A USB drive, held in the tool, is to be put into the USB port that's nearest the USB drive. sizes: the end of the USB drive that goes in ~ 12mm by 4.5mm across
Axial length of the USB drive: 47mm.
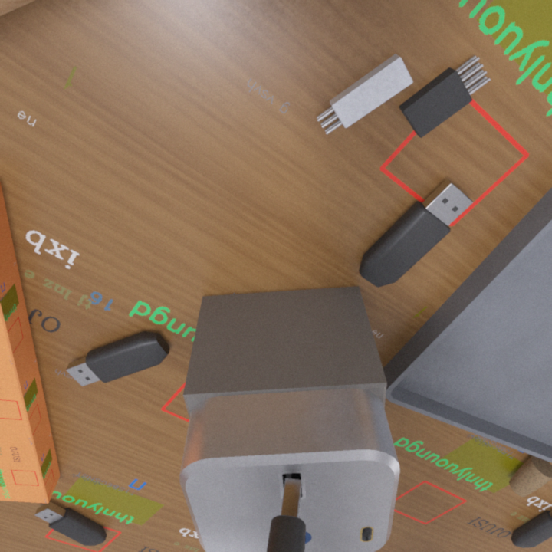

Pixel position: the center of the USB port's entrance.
(292, 485)
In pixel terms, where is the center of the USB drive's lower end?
(293, 492)
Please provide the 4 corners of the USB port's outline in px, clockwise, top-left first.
(282, 473), (300, 472), (302, 497), (284, 498)
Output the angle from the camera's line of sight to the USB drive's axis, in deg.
55
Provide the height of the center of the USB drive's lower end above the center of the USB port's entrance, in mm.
2
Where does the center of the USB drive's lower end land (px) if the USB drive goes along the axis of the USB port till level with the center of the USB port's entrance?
(292, 484)
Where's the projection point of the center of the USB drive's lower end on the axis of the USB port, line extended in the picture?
(292, 494)
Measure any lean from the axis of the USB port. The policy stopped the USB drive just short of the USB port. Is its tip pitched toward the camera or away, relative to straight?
Its tip is pitched away from the camera.
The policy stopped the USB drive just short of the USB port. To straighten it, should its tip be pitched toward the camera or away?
Its tip should be pitched toward the camera.
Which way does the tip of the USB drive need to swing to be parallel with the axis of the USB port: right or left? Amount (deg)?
8° left
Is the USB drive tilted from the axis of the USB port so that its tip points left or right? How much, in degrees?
8° right
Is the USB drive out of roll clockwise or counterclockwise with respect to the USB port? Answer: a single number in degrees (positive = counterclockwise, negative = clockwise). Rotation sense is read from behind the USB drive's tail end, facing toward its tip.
-4
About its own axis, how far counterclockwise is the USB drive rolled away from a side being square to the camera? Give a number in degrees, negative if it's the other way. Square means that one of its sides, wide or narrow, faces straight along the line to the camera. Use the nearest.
3
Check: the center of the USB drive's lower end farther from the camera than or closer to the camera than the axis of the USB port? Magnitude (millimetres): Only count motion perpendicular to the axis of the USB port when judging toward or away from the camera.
1 mm closer
